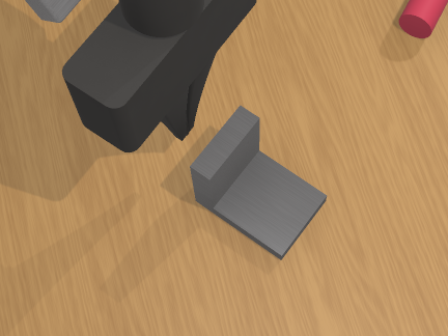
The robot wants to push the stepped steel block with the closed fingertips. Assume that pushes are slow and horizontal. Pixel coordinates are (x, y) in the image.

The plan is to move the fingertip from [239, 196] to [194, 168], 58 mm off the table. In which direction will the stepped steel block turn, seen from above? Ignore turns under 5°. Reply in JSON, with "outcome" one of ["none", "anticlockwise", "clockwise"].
{"outcome": "clockwise"}
